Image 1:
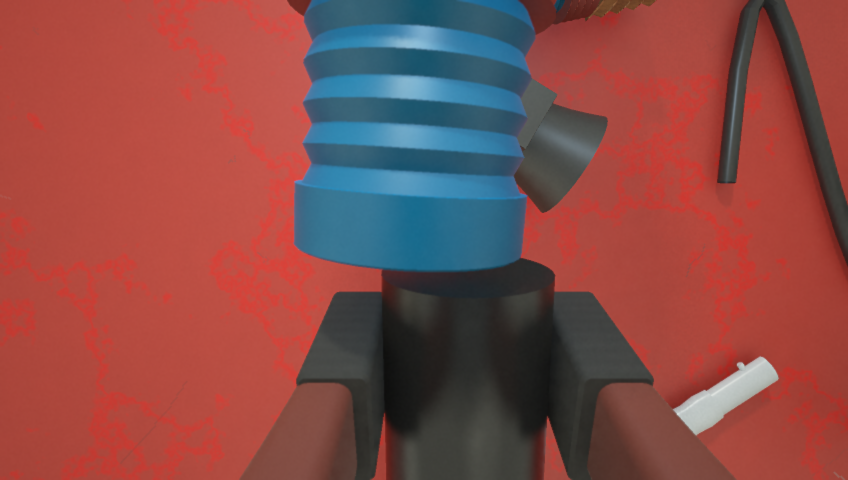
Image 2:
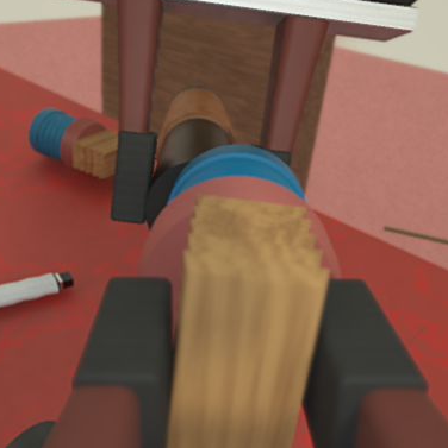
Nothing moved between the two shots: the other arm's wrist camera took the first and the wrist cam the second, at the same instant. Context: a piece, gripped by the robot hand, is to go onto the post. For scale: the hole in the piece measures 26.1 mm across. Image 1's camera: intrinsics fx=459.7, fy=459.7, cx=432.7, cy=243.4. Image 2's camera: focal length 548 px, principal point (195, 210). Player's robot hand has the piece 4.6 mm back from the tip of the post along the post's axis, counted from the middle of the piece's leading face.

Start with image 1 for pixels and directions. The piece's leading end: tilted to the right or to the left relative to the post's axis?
left
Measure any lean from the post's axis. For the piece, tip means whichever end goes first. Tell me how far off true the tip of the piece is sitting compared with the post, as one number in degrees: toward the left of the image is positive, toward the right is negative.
4°
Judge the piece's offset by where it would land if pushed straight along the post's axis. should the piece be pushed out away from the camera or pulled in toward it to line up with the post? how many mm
pushed out away from the camera, 3 mm
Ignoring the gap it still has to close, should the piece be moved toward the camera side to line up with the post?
No
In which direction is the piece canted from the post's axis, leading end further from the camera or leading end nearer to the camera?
nearer
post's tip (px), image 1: (467, 270)
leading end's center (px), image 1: (409, 245)
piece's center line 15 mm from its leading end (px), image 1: (415, 136)
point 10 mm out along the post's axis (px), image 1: (468, 204)
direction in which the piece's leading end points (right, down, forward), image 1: [-0.06, 0.98, 0.18]
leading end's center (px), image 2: (236, 209)
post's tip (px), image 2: (198, 212)
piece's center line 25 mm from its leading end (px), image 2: (236, 254)
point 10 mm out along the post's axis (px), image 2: (198, 226)
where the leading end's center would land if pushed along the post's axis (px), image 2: (234, 204)
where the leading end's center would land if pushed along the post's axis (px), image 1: (409, 276)
